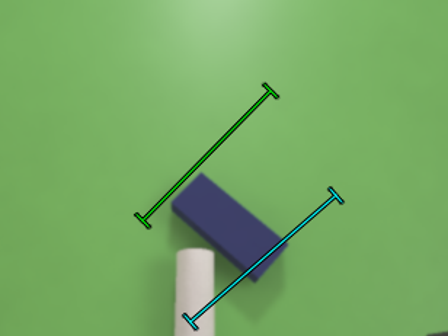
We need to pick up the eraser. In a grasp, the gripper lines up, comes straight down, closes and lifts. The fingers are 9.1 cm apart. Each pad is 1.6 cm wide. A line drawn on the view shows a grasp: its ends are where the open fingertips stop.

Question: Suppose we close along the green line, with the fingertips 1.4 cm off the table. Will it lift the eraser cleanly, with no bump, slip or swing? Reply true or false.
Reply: false
